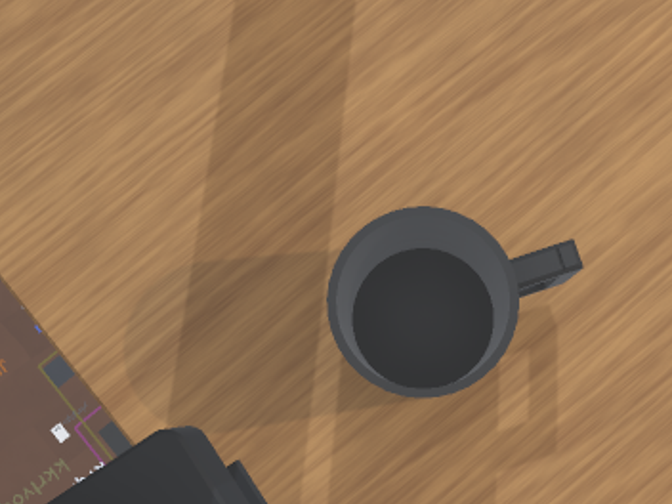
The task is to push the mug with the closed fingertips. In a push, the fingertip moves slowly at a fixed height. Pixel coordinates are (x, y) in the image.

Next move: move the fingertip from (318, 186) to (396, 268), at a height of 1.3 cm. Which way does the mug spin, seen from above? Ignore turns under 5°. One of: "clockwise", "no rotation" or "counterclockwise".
no rotation
